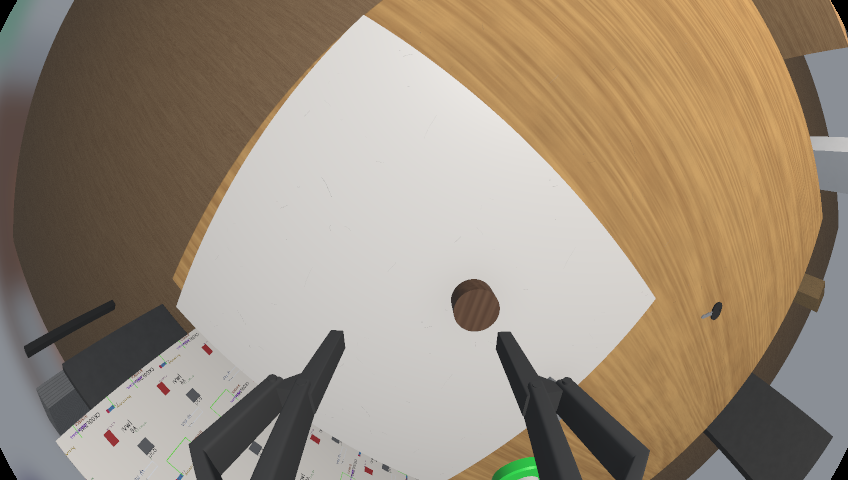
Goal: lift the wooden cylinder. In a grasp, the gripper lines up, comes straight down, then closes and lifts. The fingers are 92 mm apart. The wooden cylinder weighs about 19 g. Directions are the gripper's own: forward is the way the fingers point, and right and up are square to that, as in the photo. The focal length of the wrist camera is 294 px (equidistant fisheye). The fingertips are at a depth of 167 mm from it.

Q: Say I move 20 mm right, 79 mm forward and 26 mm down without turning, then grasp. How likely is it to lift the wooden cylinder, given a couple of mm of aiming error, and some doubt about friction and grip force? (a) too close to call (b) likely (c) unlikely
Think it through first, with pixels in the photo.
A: Open fingertips: (391, 320) and (495, 320)
Their height above the table: 16 mm
Way in: clear.
The fingers overlap it by 10 mm from their tips.
They only catch its edge, so the first finger pushes it aside.
Answer: c

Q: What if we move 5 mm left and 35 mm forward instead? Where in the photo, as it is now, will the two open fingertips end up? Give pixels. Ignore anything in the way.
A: (349, 315) and (478, 316)

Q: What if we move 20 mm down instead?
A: (347, 365) and (493, 367)

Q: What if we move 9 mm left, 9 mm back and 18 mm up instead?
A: (321, 319) and (486, 322)

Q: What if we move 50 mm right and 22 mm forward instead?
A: (427, 325) and (557, 320)

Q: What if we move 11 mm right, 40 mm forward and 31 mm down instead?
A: (375, 348) and (495, 348)

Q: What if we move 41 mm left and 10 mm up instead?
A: (281, 321) and (428, 328)

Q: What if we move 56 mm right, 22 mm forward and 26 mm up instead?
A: (436, 289) and (569, 285)

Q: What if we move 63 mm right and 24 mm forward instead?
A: (446, 324) and (571, 318)
